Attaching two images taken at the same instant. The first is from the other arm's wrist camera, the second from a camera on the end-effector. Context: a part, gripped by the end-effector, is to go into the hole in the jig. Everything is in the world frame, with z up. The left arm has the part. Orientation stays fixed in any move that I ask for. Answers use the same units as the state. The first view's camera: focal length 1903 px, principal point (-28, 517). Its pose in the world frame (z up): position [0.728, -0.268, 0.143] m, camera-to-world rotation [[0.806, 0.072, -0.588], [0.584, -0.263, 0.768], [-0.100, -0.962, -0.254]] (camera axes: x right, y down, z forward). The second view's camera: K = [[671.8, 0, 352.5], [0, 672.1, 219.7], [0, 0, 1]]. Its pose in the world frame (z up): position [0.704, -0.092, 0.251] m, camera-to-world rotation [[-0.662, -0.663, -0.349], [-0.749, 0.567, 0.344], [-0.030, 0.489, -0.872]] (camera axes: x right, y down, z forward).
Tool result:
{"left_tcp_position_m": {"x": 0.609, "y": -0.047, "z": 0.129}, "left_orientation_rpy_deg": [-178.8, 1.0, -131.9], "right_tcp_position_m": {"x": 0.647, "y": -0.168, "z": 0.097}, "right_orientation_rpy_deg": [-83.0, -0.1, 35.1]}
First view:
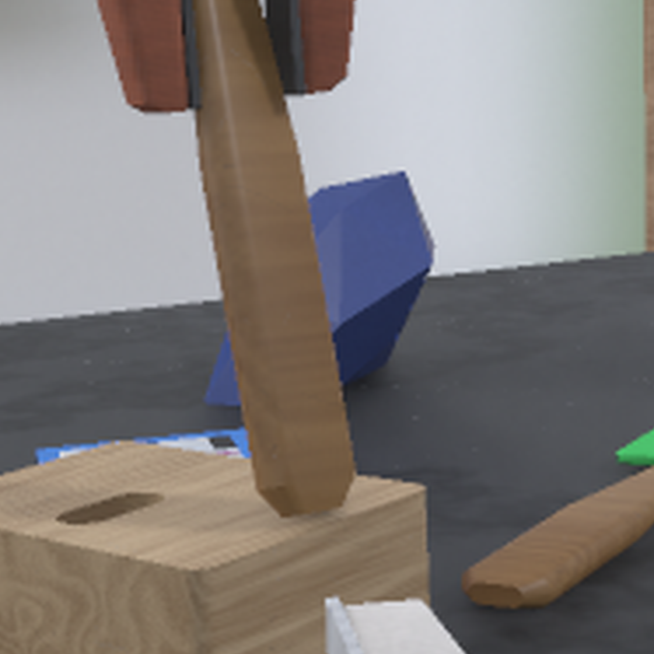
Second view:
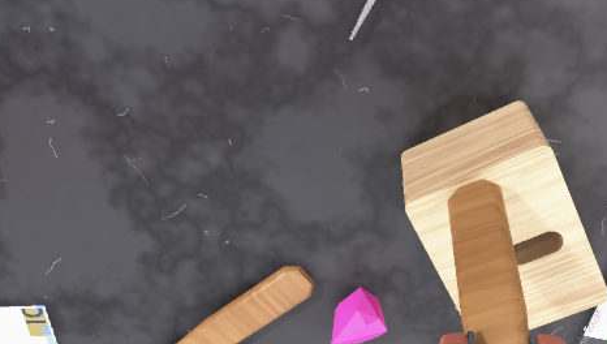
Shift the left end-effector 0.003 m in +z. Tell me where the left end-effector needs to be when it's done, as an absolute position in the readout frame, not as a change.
{"x": 0.609, "y": -0.047, "z": 0.132}
